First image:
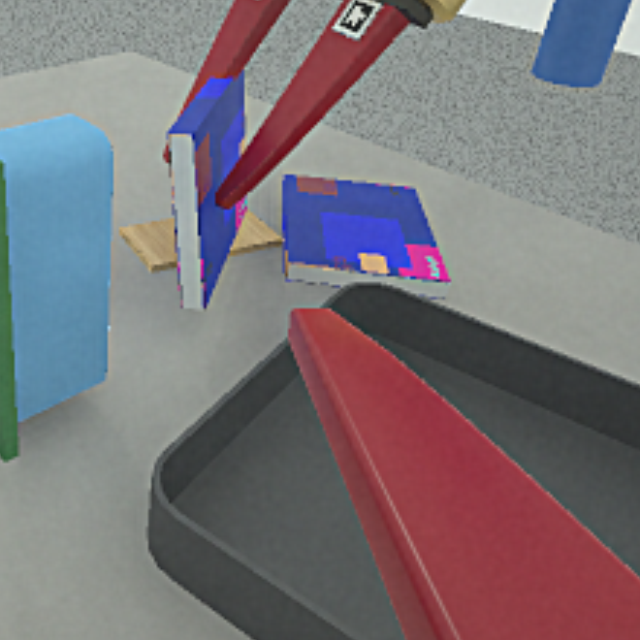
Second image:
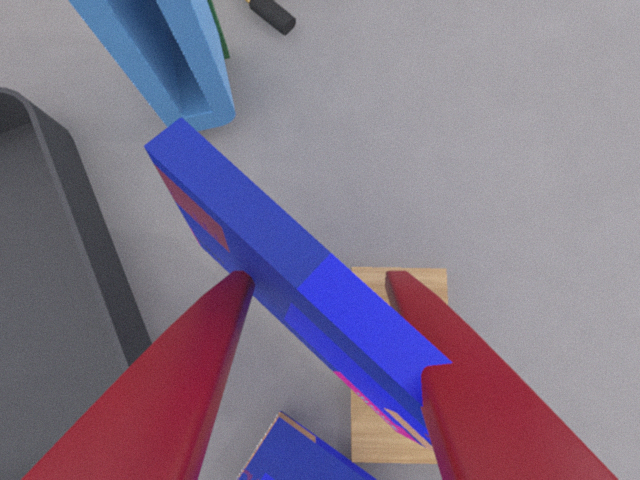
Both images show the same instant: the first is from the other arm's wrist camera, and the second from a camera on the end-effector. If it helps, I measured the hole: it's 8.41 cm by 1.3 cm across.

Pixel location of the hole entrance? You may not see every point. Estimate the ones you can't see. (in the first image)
[85, 255]
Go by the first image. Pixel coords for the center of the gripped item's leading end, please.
[187, 225]
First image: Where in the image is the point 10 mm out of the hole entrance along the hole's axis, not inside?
[106, 248]
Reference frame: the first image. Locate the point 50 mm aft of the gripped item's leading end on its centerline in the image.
[212, 180]
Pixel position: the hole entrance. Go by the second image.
[162, 53]
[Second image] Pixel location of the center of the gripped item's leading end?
[192, 198]
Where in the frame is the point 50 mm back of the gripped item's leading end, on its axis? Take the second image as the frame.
[303, 302]
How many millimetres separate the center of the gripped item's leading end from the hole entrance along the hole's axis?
52.7 mm
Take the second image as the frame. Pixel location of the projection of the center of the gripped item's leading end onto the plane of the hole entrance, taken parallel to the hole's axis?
[166, 60]
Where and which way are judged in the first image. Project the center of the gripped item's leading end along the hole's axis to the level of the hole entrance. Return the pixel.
[85, 263]
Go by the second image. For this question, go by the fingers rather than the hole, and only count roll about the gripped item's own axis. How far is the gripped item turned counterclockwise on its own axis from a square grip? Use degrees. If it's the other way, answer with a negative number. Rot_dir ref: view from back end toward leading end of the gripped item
-10.8
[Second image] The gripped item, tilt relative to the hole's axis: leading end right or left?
left
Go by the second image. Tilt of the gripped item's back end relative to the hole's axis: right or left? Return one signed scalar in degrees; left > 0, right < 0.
-33.4
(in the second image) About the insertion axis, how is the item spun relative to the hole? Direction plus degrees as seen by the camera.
CW 9.4°
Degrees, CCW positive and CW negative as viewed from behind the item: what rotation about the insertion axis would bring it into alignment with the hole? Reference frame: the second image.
9.4°
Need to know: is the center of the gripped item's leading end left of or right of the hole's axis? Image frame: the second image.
right
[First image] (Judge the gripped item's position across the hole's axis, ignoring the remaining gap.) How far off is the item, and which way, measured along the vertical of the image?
2.7 mm toward the bottom
